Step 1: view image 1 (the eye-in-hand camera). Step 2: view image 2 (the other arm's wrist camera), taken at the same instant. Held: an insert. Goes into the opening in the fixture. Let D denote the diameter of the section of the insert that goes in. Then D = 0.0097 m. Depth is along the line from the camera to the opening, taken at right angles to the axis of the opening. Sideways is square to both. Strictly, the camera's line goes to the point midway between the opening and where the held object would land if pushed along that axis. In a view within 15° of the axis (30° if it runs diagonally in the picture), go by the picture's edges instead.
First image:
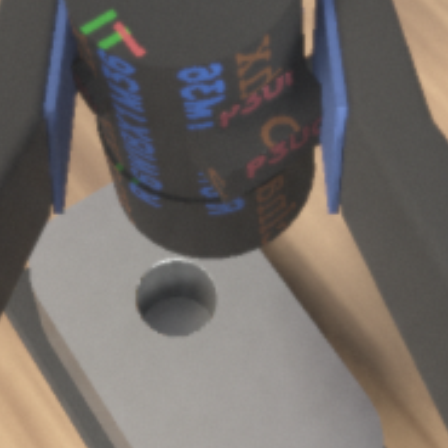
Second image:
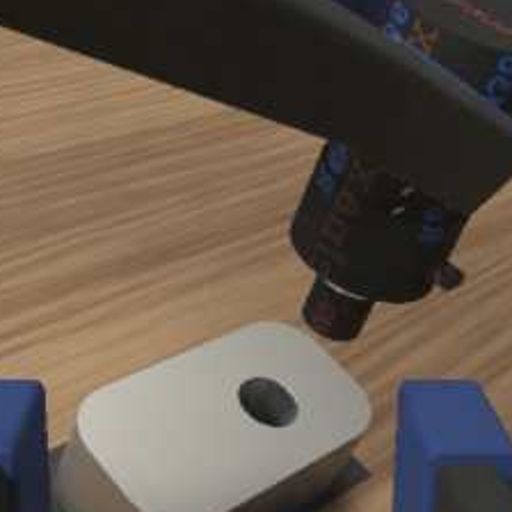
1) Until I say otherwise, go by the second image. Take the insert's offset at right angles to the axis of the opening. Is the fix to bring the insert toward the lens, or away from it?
Away from the lens, 5.1 mm.
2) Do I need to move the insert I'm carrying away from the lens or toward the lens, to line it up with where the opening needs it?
I need to move it away from the lens.
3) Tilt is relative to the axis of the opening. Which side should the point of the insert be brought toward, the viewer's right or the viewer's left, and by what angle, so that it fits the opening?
The viewer's left, 3°
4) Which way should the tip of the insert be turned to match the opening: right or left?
Left
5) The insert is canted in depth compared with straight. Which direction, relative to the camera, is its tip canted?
Toward the camera
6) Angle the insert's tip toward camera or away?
away
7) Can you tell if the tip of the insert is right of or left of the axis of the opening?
right
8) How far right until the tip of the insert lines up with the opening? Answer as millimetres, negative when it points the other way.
-2.9
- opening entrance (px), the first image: [176, 297]
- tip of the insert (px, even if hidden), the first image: [222, 215]
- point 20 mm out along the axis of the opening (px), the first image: [174, 235]
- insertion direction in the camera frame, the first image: [0.00, 0.55, 0.83]
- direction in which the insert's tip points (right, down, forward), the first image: [0.09, 0.55, 0.83]
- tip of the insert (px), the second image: [330, 322]
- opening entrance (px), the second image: [268, 401]
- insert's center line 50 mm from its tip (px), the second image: [467, 28]
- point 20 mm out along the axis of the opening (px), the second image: [310, 321]
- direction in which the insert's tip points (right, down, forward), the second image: [-0.30, 0.79, 0.54]
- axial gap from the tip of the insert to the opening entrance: 25.9 mm
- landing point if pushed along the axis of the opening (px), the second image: [273, 428]
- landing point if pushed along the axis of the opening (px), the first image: [219, 298]
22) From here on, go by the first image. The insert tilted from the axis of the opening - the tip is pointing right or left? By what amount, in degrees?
right, 5°
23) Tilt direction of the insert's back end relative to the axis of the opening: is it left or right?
left
